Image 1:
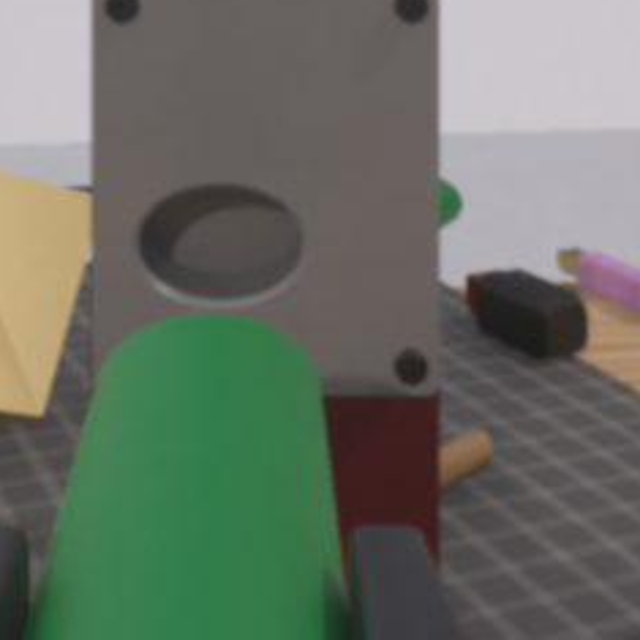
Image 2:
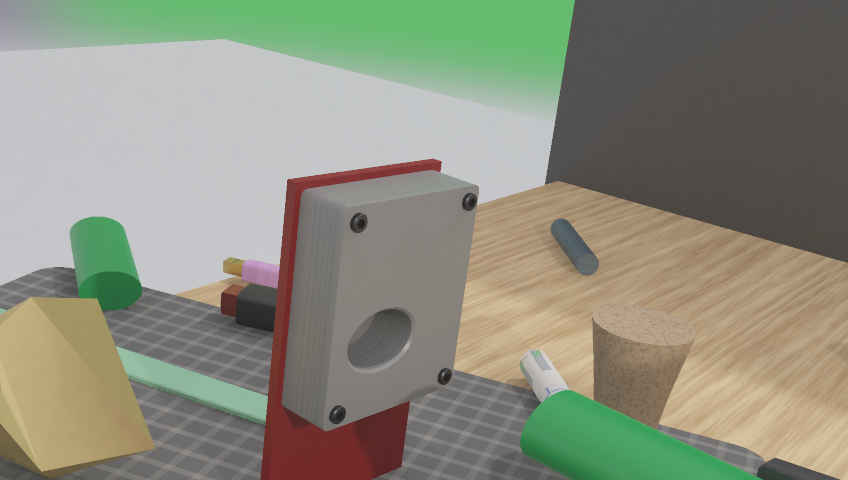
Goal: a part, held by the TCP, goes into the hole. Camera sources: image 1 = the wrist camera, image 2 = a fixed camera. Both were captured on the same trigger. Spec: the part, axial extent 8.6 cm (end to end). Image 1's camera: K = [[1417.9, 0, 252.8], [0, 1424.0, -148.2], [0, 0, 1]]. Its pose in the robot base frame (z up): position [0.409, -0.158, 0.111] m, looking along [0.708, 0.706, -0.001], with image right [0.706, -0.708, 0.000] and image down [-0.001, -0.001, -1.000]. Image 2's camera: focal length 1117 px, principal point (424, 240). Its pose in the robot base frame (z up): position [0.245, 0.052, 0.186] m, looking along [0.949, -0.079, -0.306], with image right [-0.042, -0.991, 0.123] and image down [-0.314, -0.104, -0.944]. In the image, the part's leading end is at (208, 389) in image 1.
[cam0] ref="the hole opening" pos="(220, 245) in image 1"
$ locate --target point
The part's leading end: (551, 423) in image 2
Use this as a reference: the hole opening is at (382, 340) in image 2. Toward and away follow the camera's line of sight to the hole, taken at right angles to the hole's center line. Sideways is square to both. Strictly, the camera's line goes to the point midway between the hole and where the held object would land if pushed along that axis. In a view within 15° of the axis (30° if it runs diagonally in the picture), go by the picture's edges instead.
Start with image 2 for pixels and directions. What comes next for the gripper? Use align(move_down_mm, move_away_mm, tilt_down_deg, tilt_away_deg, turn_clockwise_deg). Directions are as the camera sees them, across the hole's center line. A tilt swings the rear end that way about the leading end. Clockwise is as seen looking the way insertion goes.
align(0.2, 0.1, 0, 0, 0)

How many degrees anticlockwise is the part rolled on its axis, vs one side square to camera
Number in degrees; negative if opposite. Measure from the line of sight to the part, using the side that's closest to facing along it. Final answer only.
30
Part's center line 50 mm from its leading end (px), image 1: (192, 579)
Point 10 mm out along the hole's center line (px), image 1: (219, 261)
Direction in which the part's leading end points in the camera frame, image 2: [-0.73, -0.30, 0.62]
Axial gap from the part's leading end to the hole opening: 71 mm
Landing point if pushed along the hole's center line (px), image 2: (382, 339)
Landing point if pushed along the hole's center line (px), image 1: (220, 244)

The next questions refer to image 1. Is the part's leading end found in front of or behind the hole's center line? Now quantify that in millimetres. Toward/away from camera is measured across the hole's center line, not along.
0 mm
